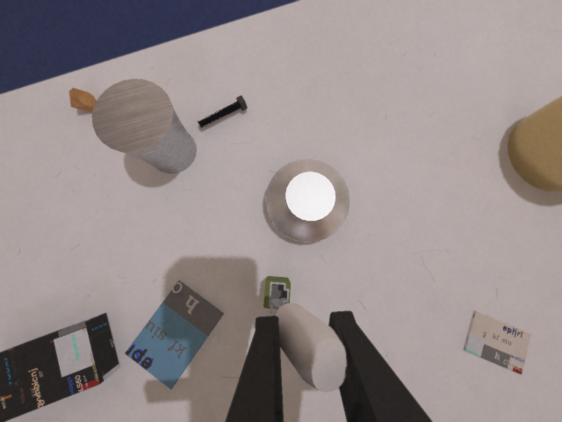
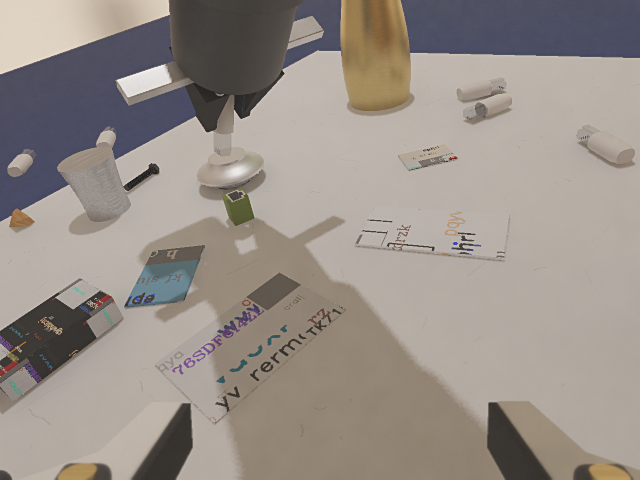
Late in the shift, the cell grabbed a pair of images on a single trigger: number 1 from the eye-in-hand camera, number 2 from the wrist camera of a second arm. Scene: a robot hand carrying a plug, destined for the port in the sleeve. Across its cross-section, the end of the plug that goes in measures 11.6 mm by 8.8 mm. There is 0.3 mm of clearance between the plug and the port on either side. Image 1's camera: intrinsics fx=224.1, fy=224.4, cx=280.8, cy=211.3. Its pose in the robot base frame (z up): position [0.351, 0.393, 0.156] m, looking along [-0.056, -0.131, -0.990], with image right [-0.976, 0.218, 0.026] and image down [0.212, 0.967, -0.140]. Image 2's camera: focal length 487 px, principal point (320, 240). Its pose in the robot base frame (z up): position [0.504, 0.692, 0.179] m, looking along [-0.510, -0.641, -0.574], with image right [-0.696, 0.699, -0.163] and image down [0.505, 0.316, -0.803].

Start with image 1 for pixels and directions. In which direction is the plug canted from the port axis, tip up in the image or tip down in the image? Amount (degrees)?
up, 1°
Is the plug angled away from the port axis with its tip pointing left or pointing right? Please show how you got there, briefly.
Tip at (277, 312)
30 mm back along its center line: (306, 341)
If it were straight, that would be at (278, 341)
The difference has a component of 28.5 px right
At about 3.18 px/mm, that's 28.5 / 3.18 = 9.0 mm
Its rear end leans asin(9.0 / 30) = 17° that way, so its tip points left
Answer: left
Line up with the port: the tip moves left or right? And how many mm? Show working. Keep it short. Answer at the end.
Tip at (277, 312), port at (277, 294)
Gap along the axis ≈ 32.8 mm
Pushed straight in, it lands at (277, 295)
Its miss has a component of 0.1 px left
Scale that way ≈ 1.7 px/mm
Offset = 0.1 / 1.7 = 0.1 mm
Answer: right, 0.1 mm
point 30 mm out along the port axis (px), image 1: (277, 309)
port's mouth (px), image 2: (234, 195)
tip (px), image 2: (221, 153)
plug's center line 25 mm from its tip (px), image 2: (222, 115)
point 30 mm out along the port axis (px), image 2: (223, 157)
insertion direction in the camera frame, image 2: [0.16, 0.80, 0.57]
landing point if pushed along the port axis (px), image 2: (234, 196)
